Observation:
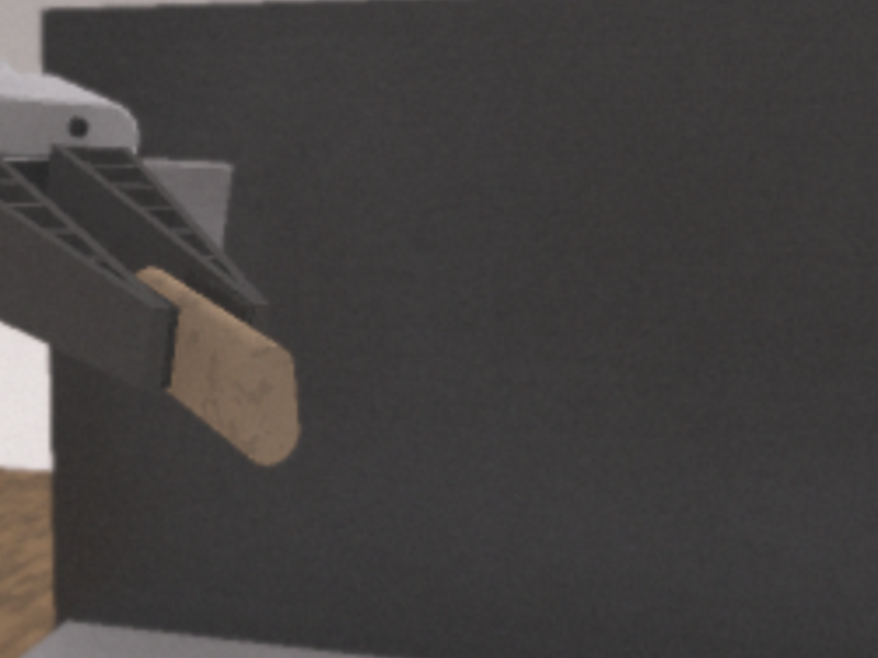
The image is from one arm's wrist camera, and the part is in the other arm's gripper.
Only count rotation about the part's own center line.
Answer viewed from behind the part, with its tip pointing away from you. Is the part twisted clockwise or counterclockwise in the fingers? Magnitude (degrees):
Clockwise, 15 degrees
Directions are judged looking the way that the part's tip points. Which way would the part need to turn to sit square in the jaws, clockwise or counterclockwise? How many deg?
Counterclockwise, 15 degrees
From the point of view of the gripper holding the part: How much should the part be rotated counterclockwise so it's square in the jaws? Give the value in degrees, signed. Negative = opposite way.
15
